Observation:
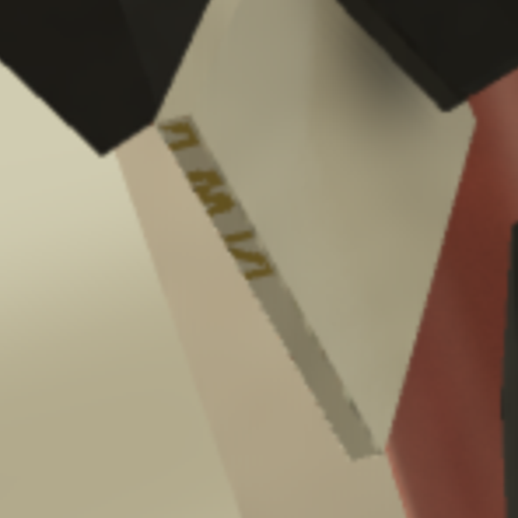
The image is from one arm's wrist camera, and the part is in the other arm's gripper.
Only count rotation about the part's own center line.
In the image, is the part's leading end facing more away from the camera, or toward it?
toward

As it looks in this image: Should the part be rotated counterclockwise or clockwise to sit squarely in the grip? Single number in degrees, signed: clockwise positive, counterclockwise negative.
-18
